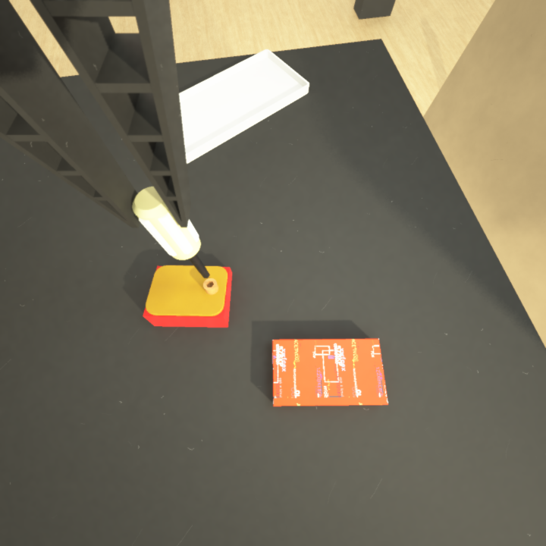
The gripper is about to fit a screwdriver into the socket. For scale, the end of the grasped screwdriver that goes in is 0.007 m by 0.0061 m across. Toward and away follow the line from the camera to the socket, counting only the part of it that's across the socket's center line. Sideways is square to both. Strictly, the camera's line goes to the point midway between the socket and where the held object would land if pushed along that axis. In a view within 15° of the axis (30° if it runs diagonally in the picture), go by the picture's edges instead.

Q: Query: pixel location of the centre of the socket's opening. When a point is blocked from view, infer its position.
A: (210, 284)
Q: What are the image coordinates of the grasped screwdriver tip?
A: (206, 275)
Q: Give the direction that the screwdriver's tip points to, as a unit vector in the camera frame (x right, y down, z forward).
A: [0.07, 0.43, 0.90]
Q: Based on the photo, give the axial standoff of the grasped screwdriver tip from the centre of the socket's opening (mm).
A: 18 mm
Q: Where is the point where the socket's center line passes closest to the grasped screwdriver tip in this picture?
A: (205, 274)
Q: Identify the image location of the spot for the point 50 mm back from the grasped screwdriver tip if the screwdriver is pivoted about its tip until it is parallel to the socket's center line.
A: (191, 241)
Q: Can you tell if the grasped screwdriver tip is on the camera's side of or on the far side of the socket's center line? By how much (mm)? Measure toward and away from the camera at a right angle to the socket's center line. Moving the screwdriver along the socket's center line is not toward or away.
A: camera's side, 1 mm
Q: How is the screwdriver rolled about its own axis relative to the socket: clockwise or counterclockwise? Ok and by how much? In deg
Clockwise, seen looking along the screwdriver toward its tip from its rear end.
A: Unclear from this view: somewhere between 16° clockwise and 22° counterclockwise. A closer look or another angle would help.
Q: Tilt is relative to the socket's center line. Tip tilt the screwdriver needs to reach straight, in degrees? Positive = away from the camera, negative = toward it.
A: -2°
